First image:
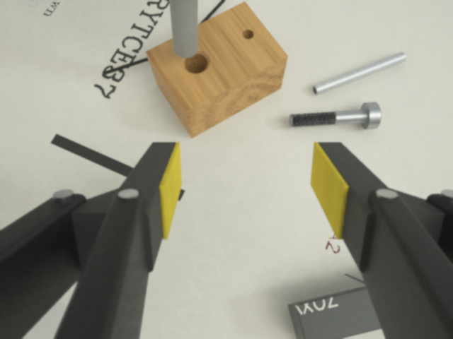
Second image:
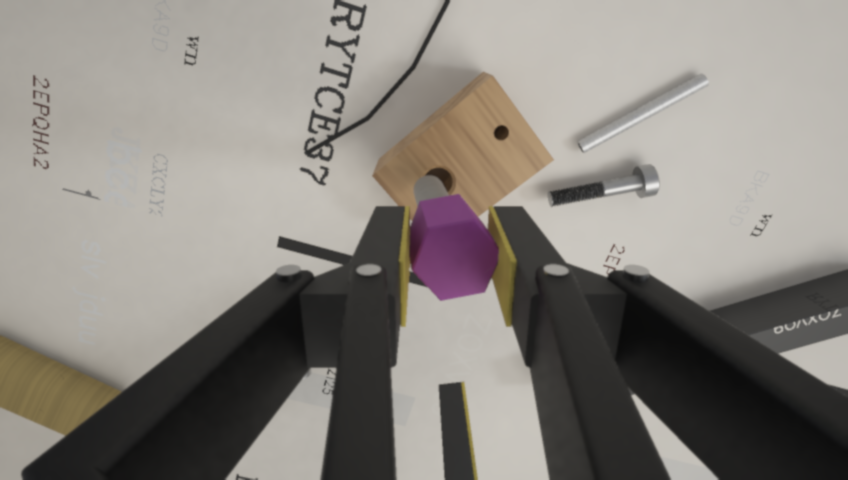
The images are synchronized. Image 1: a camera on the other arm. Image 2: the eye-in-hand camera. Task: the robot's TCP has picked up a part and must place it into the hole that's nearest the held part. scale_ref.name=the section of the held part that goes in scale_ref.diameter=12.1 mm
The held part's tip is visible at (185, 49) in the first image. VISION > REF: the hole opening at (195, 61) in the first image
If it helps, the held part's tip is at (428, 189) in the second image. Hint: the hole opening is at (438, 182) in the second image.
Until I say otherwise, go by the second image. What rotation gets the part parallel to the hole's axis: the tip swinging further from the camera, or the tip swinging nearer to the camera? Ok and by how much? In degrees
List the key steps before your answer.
If it were straight, the part would be seen about 16° from end-on
It's seen about 14° from end-on
Its rear end leans 16 - 14 = 2° nearer to the camera, so its tip points further from the camera
Final answer: nearer, 2°

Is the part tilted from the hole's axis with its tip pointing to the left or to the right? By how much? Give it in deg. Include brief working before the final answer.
Tip at (428, 189)
50 mm back along its center line: (444, 228)
If it were straight, that would be at (429, 236)
The difference has a component of 14.8 px to the right
At about 3.36 px/mm, that's 14.8 / 3.36 = 4.4 mm
Its rear end leans asin(4.4 / 50) = 5° that way, so its tip points to the left
Final answer: left, 5°

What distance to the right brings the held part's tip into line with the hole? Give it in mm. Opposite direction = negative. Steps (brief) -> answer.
Tip at (428, 189), hole at (438, 182)
Gap along the axis ≈ 9.8 mm
Pushed straight in, it lands at (428, 183)
Its miss has a component of 9.9 px to the left
Scale that way ≈ 2.41 px/mm
Offset = 9.9 / 2.41 = 4.1 mm
Final answer: 4.1
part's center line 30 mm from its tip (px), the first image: (183, 3)
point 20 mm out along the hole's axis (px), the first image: (191, 36)
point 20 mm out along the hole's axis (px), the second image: (439, 196)
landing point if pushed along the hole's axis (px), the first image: (187, 61)

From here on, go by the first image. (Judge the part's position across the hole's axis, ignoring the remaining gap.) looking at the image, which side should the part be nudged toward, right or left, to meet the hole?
right

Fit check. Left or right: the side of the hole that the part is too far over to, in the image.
Left
